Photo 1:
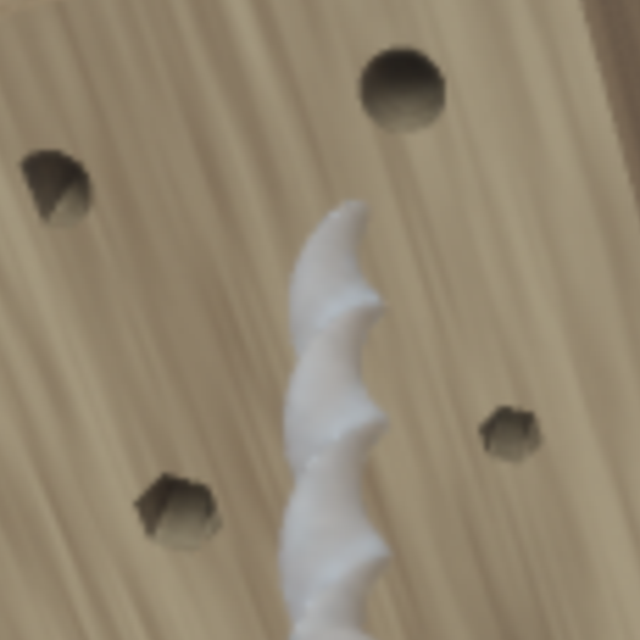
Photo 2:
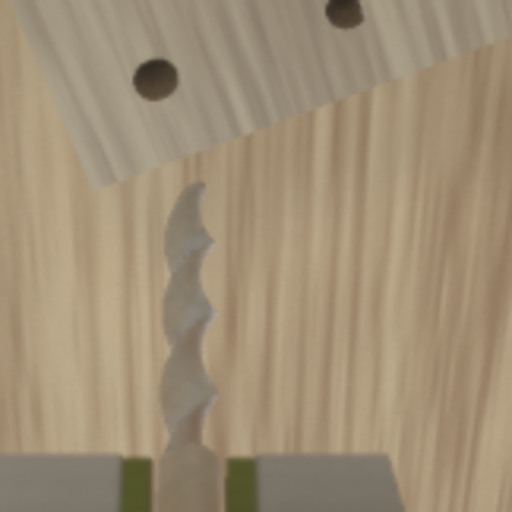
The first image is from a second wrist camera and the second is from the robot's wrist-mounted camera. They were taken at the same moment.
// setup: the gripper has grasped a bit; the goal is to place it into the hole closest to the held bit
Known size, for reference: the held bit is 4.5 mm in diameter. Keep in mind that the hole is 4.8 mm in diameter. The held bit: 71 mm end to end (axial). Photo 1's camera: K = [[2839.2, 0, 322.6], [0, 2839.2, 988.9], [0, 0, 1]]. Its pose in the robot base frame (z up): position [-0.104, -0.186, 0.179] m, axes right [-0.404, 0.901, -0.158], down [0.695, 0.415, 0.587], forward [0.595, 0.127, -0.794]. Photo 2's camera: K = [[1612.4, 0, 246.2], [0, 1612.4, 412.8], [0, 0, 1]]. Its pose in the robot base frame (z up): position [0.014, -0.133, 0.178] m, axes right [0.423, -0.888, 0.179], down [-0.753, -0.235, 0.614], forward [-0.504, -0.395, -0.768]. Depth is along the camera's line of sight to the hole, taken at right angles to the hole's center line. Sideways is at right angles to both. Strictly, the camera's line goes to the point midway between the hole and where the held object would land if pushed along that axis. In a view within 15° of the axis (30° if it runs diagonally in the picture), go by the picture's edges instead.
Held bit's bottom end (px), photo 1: x=337, y=237
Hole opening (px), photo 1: x=402, y=91
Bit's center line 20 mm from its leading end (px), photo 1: x=337, y=433
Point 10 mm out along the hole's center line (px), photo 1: x=376, y=156
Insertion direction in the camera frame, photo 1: [0.16, -0.59, 0.79]
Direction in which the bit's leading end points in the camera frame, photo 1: [0.01, -0.62, 0.78]
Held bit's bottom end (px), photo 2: x=189, y=199
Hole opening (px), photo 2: x=156, y=79
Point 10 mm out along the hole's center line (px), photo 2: x=169, y=126
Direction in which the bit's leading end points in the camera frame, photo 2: [-0.03, -0.60, 0.80]
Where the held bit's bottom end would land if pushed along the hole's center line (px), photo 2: x=155, y=85
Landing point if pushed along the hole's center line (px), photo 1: x=403, y=78
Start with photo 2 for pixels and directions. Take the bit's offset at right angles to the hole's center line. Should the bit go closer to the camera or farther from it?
Closer
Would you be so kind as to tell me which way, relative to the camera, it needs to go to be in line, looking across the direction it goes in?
Toward the camera
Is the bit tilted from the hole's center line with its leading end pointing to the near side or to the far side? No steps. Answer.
Far side
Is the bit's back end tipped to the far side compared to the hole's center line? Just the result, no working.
No
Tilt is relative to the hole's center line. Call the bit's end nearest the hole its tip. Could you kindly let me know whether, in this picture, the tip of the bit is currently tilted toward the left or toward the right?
The tip is tilted toward the right.
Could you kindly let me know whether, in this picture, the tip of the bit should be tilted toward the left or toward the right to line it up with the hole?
The tip should be tilted toward the left.
